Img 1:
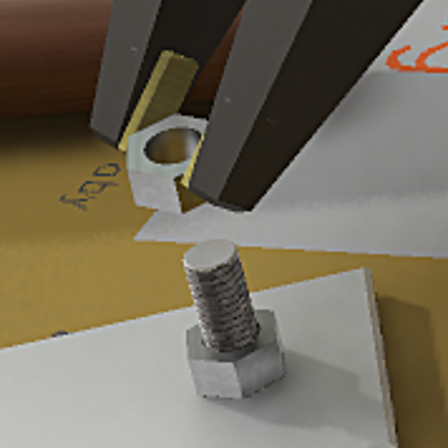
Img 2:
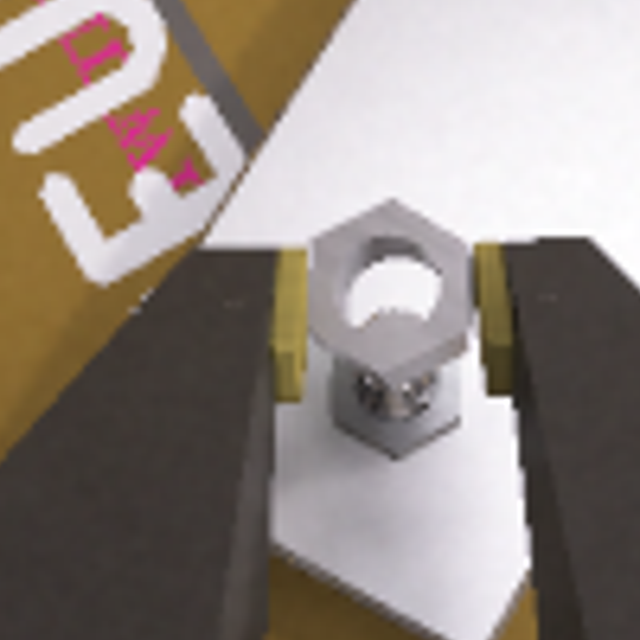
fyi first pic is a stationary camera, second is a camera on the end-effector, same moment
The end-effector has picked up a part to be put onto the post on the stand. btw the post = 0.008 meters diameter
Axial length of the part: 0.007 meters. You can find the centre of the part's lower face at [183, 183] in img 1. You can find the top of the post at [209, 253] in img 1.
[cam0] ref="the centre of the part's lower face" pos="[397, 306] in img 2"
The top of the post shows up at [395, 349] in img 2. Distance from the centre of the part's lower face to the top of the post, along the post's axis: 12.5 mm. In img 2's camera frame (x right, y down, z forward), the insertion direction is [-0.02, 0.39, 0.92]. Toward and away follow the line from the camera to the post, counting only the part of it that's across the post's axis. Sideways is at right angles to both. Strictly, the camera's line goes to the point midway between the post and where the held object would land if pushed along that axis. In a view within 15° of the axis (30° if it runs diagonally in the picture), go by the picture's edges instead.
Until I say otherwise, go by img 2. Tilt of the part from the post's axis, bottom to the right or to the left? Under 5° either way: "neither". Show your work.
Bottom at [397, 306]
10 mm back along its center line: [381, 274]
If it were straight, that would be at [396, 277]
The difference has a component of 15.2 px to the left
At about 12.8 px/mm, that's 15.2 / 12.8 = 1.2 mm
Its tail end leans asin(1.2 / 10) = 7° that way, so its bottom points to the right
=> Right

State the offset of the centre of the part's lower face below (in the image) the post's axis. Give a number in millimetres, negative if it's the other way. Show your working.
Bottom at [397, 306], post at [395, 349]
Gap along the axis ≈ 12.5 mm
Pushed straight on, it lands at [397, 337]
Its miss has a component of 11.4 px toward the top of the picture
Scale that way ≈ 10.77 px/mm
Offset = 11.4 / 10.77 = 1.1 mm
=> -1.1
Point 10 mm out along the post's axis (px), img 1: [194, 195]
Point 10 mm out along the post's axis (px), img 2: [394, 325]
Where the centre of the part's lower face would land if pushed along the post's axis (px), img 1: [202, 256]

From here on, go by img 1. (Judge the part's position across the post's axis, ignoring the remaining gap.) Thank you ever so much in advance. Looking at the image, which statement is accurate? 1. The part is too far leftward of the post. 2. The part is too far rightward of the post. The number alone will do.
1
